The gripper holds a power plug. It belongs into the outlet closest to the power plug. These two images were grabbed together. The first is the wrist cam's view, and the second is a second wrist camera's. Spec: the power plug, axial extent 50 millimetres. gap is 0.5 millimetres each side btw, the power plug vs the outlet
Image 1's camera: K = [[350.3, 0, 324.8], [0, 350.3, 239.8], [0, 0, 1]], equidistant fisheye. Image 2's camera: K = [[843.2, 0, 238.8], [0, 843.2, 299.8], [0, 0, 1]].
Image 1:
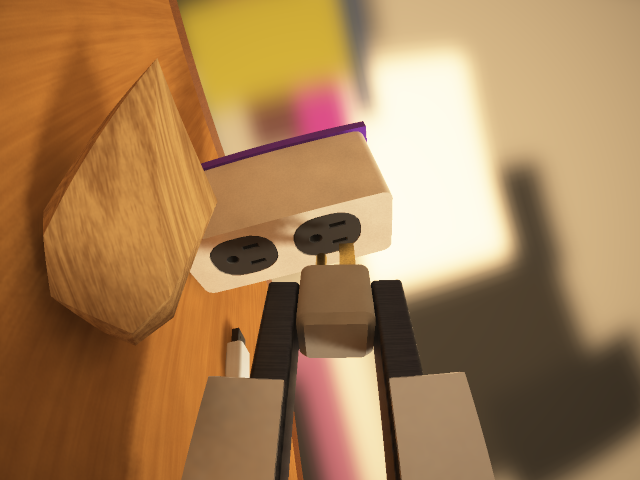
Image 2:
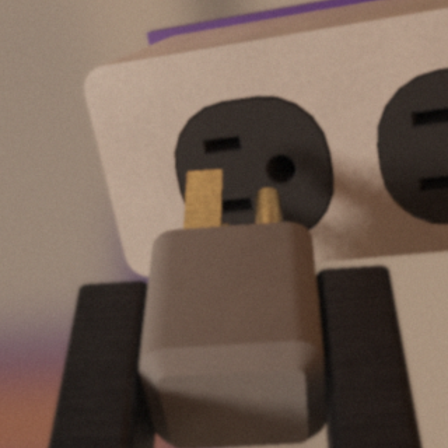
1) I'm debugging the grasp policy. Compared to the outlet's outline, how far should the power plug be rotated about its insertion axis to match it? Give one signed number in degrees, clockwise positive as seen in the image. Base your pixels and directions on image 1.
-8°

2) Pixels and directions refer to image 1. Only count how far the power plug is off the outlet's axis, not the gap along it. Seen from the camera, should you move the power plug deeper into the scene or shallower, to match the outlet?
Deeper

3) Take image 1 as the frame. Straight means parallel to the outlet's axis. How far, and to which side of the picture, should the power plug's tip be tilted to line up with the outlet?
8° to the left

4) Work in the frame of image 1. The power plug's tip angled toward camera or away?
away

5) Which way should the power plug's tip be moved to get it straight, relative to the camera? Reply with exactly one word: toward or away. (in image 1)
toward

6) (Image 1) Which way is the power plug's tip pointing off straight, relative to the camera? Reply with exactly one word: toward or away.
away
